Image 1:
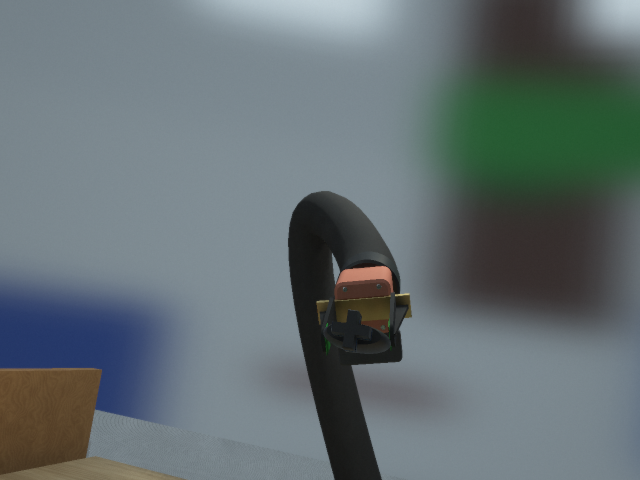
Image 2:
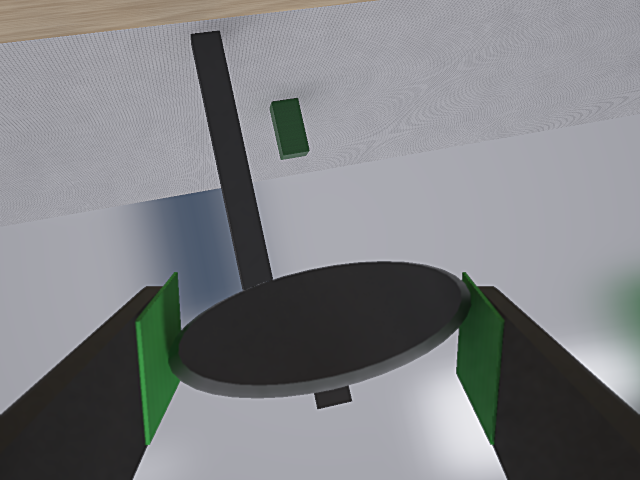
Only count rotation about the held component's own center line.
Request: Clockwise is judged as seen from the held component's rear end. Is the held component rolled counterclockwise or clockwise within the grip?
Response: Counterclockwise

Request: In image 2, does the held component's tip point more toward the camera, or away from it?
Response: Away
